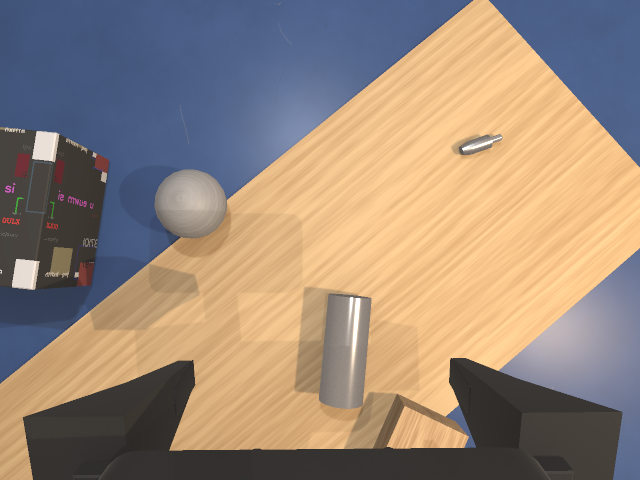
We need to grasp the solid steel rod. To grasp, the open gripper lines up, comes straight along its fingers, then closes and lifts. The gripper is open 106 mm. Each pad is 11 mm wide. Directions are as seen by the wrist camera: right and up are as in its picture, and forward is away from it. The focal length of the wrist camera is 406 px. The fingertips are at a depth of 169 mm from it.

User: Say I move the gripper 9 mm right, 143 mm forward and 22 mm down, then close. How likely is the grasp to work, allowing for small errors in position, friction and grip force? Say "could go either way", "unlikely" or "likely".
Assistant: likely

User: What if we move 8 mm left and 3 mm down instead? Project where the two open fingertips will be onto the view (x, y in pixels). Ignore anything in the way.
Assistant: (174, 378) and (429, 376)

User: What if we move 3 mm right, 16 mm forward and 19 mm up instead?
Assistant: (211, 319) and (444, 316)
